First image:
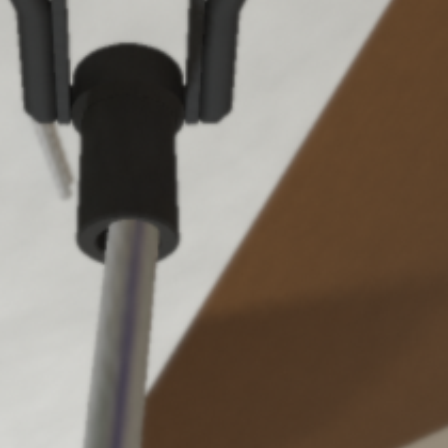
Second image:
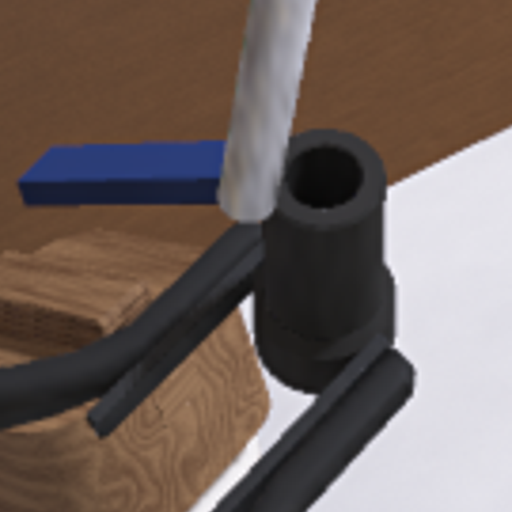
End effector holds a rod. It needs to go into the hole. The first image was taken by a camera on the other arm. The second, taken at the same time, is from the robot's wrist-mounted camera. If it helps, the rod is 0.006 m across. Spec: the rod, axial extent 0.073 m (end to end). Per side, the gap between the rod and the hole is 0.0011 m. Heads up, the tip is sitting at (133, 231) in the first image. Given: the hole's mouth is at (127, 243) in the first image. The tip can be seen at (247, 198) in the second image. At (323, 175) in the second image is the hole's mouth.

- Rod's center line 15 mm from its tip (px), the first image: (121, 357)
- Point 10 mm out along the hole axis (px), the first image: (127, 314)
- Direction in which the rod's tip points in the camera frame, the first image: [0.10, -0.82, 0.56]
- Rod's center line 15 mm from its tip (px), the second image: (265, 97)
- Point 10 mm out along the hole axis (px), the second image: (323, 111)
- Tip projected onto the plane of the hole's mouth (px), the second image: (248, 224)
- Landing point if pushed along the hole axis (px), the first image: (133, 200)
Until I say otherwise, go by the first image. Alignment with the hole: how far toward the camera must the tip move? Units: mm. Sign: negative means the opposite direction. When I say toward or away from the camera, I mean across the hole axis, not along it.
-9.8
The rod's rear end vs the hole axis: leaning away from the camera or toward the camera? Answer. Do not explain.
Away
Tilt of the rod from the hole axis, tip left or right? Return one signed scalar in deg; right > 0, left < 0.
+6
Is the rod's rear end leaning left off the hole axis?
Yes
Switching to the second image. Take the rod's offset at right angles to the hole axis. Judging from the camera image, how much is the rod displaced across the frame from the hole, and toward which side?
7.9 mm toward the left
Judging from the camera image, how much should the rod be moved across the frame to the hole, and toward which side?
7.9 mm toward the right
